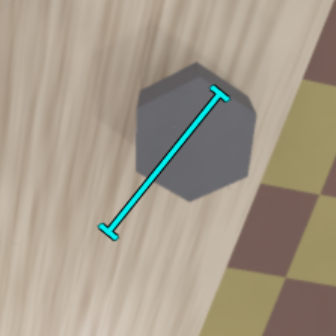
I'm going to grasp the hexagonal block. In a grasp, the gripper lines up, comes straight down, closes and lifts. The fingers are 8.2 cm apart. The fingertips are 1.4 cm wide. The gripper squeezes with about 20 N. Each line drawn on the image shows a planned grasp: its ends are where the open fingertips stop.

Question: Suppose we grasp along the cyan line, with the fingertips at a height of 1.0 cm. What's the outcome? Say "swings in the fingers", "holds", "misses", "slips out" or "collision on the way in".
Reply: collision on the way in
